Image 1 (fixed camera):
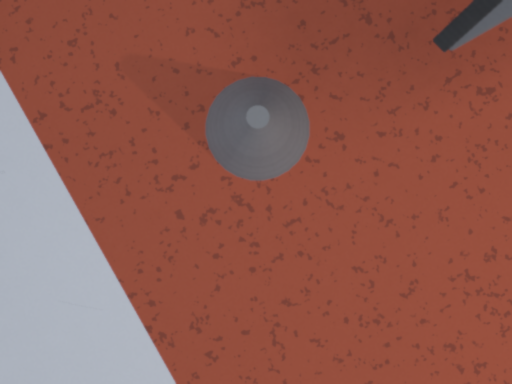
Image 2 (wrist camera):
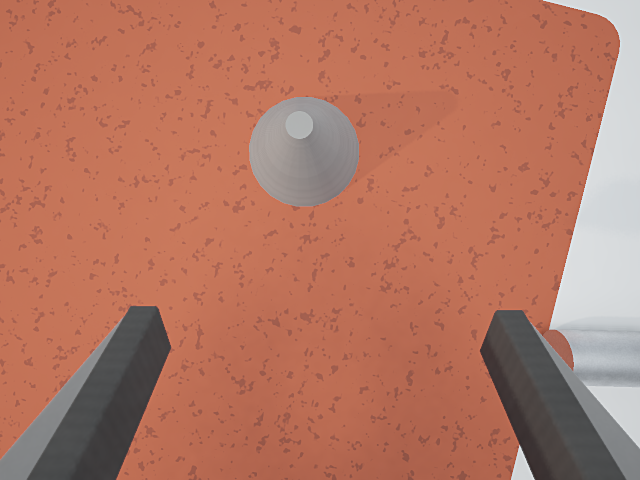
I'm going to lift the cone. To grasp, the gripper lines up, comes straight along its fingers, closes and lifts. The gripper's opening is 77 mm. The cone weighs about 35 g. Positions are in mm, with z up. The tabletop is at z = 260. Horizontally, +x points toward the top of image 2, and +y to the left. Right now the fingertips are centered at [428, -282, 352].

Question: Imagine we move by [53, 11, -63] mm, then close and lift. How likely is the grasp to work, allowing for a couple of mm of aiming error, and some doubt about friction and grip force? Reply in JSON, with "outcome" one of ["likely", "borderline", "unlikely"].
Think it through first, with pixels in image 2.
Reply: Open fingertips: [204, 164] and [390, 166]
Their height above the table: 28 mm
Way in: clear.
The fingers overlap it by 3 mm from their tips.
They only catch its edge, so the first finger pushes it aside.
Answer: {"outcome": "unlikely"}

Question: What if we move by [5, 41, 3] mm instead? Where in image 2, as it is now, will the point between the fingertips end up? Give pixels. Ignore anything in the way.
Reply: [151, 309]

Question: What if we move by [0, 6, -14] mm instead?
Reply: [303, 318]

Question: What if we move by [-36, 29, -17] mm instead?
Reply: [222, 441]

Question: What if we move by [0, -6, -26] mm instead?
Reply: [345, 309]
